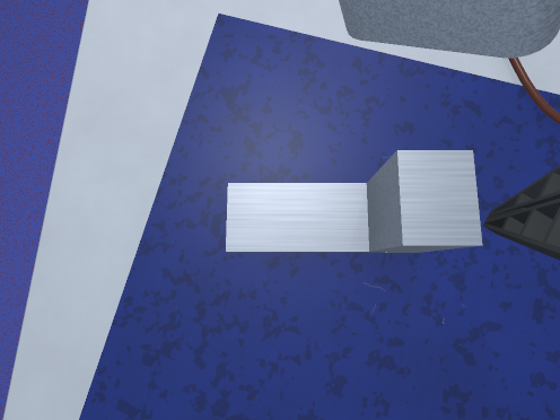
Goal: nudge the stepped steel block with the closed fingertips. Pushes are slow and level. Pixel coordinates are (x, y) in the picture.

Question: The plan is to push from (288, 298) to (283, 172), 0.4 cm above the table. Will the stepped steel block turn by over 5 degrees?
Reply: Yes.

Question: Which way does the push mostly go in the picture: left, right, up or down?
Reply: up
